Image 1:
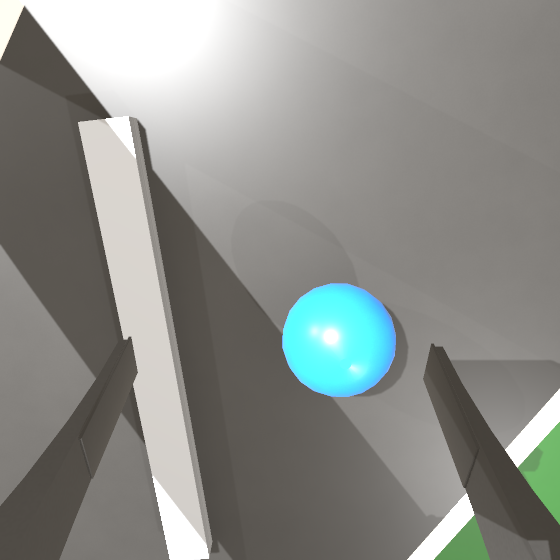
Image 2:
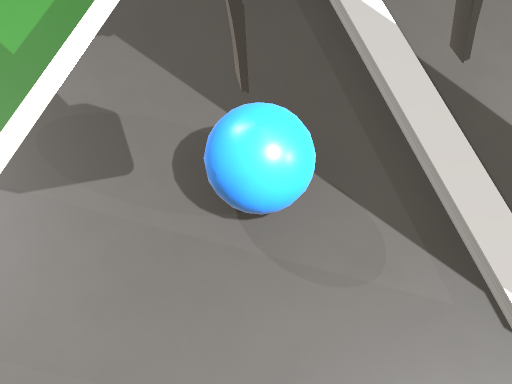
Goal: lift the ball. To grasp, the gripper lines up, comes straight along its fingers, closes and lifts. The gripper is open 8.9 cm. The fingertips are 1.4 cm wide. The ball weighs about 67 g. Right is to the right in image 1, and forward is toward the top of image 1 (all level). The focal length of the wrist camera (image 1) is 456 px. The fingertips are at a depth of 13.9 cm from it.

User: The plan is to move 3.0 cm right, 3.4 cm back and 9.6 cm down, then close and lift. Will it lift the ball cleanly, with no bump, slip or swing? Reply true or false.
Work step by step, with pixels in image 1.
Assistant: Open fingertips: (255, 337) and (424, 341)
Their height above the table: 3.4 cm
Way in: clear.
The fingers overlap it by 2.6 cm from their tips.
Width at the pads: 5.8 cm
Once gripped, the pads press on it about 10° from head-on.
Weight: about 67 g
Center of mass: (338, 339)
The pads can hold that.
Answer: true

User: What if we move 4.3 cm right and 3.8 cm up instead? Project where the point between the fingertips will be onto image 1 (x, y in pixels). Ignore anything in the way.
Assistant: (473, 431)

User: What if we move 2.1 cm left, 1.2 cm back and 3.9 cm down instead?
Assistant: (229, 344)

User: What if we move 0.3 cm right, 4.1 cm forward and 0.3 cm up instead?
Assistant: (291, 224)
